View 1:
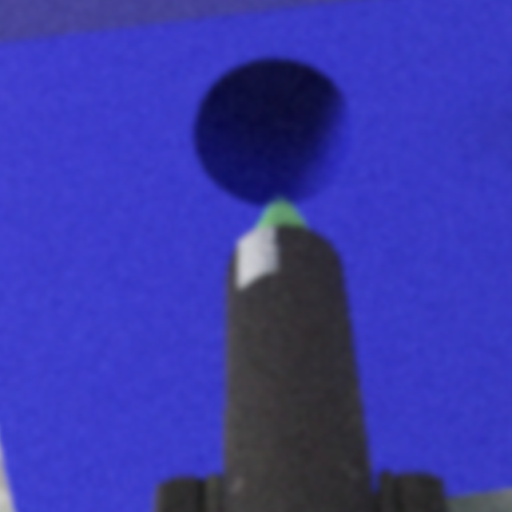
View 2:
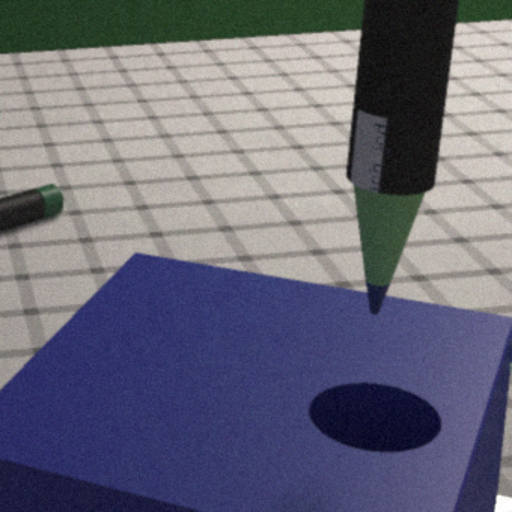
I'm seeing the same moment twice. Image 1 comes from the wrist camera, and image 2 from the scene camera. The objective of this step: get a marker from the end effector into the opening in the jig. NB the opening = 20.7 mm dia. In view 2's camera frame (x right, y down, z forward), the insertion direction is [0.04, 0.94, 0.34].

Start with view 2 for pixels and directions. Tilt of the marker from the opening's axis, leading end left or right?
left
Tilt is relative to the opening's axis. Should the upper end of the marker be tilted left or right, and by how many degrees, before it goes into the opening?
Left, 3 degrees
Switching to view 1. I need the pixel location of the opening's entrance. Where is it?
(273, 133)
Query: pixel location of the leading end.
(280, 200)
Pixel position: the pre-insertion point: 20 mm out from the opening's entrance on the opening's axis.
(281, 198)
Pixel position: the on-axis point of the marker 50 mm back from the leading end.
(293, 401)
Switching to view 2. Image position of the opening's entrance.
(374, 416)
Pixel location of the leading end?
(374, 312)
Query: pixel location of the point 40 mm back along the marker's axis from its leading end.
(403, 66)
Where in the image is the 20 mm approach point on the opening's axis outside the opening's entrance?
(381, 304)
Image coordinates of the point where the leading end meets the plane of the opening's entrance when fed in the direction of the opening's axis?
(367, 414)
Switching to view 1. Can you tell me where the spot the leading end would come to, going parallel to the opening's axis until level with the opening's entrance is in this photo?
(273, 141)
